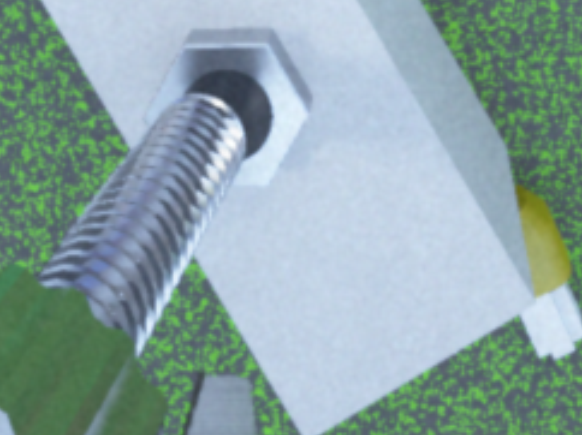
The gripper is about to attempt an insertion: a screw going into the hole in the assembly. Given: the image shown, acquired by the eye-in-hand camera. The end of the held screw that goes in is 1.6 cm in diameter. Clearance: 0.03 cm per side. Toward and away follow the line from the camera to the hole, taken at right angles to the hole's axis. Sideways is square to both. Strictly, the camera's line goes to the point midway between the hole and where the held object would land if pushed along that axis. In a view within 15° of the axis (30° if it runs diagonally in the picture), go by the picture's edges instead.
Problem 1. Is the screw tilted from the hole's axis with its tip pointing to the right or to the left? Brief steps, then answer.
Tip at (200, 140)
50 mm back along its center line: (26, 407)
If it were straight, that would be at (89, 418)
The difference has a component of 63.6 px to the left
At about 9.49 px/mm, that's 63.6 / 9.49 = 6.7 mm
Its back end leans asin(6.7 / 50) = 8° that way, so its tip points to the right
Answer: right
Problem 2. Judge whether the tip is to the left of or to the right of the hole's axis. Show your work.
Tip at (200, 140), hole at (225, 117)
Gap along the axis ≈ 9.4 mm
Pushed straight in, it lands at (213, 108)
Its miss has a component of 15.0 px to the left
Scale that way ≈ 5.79 px/mm
Offset = 15.0 / 5.79 = 2.6 mm
Answer: left
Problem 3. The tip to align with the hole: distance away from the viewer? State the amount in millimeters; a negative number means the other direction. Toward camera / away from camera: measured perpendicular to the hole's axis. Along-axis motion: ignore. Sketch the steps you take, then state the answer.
Tip at (200, 140), hole at (225, 117)
Gap along the axis ≈ 9.4 mm
Pushed straight in, it lands at (213, 108)
Its miss has a component of 4.0 px toward the viewer
Scale that way ≈ 5.8 px/mm
Offset = 4.0 / 5.8 = 0.7 mm
Answer: 0.7
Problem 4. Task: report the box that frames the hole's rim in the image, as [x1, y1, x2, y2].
[178, 69, 273, 164]
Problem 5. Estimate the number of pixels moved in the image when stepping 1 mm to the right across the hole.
5.8
